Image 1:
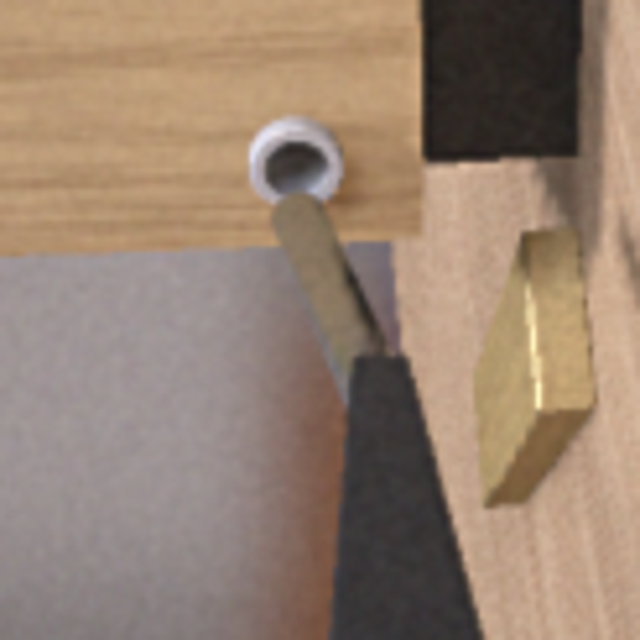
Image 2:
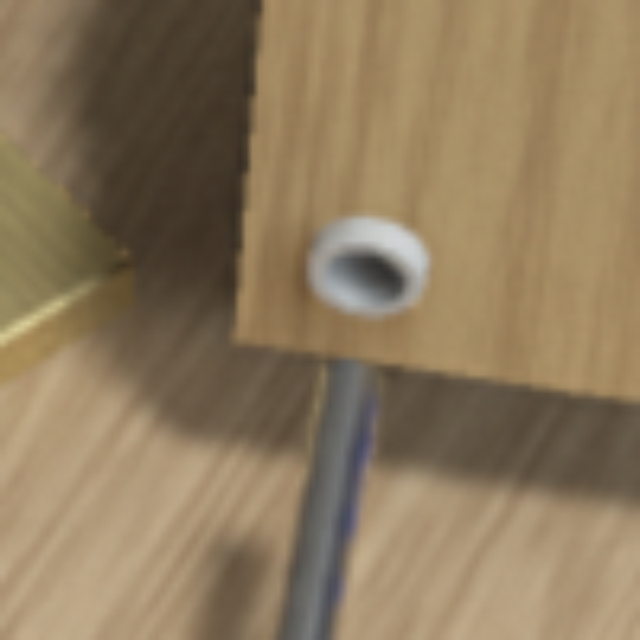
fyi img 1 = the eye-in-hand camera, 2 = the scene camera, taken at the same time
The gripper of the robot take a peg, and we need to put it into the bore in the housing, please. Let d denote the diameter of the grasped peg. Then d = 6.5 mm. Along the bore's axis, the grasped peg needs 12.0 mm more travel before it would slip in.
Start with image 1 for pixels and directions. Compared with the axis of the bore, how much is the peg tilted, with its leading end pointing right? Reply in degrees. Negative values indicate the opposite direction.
-11

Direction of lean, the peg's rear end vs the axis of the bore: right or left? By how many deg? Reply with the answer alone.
right, 11 degrees

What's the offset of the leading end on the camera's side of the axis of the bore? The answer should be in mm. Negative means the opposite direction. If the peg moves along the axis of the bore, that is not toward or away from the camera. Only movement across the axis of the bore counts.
0.7
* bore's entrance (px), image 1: (296, 170)
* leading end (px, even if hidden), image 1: (296, 214)
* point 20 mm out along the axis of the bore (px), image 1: (300, 255)
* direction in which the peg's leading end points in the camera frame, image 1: [-0.24, -0.32, 0.92]
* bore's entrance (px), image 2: (364, 279)
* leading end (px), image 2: (353, 372)
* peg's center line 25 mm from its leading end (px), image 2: (311, 601)
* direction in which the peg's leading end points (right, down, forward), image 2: [0.20, -0.92, 0.35]
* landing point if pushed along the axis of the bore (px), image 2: (372, 279)
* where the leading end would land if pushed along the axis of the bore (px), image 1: (295, 165)
